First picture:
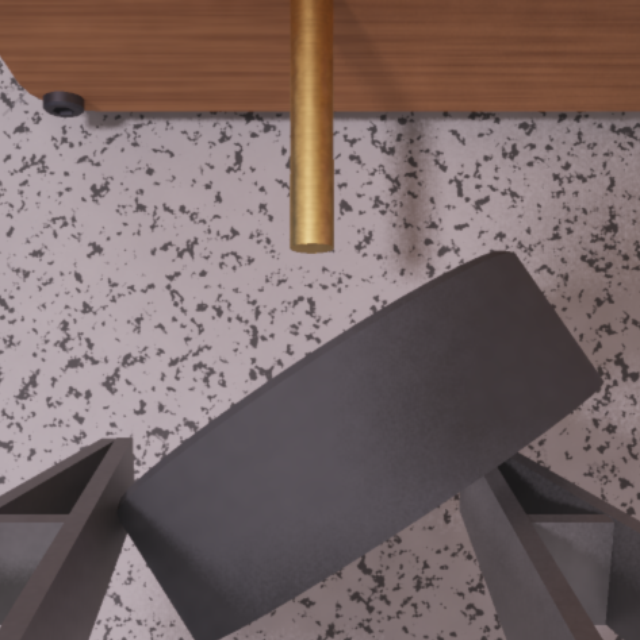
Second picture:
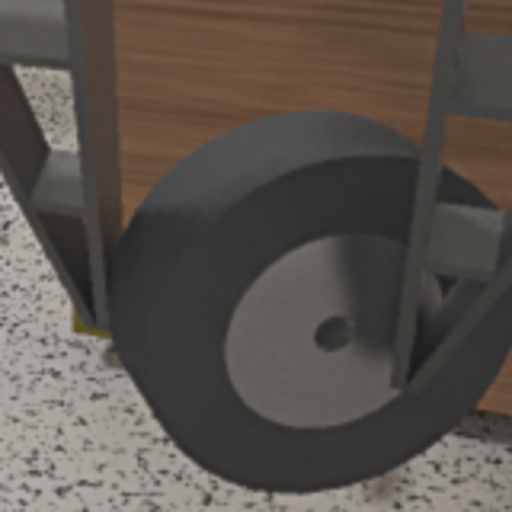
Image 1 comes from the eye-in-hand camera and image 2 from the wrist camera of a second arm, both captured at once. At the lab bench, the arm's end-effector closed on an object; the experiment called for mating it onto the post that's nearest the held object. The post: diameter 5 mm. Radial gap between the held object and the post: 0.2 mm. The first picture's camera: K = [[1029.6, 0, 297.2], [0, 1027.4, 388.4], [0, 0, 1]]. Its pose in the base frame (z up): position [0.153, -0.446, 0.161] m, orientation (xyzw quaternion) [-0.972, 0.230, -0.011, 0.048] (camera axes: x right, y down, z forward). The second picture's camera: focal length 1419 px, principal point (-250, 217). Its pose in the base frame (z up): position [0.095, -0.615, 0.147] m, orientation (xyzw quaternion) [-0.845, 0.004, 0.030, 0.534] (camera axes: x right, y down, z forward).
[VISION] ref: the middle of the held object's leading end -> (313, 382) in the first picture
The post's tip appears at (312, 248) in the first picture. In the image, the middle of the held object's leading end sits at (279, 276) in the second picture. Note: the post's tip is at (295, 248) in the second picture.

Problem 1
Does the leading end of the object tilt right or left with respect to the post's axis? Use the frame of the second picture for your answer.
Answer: Left
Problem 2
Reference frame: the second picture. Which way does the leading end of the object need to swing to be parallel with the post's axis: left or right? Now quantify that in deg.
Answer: Right, 32°
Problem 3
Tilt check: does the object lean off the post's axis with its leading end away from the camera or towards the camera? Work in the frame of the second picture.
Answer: Away
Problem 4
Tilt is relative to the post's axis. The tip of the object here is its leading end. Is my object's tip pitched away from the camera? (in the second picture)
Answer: Yes.
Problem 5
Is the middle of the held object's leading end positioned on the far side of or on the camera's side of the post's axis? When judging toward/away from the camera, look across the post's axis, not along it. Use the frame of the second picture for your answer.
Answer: Camera's side
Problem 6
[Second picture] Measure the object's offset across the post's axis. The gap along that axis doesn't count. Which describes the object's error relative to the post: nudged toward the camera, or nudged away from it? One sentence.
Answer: It's nudged toward the camera.
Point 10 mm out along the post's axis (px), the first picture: (312, 336)
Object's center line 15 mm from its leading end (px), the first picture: (390, 498)
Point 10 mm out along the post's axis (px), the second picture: (283, 277)
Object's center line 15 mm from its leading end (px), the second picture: (328, 327)
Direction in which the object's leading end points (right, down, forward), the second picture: [-0.09, -0.41, 0.91]
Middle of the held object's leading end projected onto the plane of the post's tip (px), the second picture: (298, 231)
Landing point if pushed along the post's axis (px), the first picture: (313, 242)
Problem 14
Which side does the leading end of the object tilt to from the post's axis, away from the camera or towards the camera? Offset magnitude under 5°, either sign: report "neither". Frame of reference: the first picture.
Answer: neither
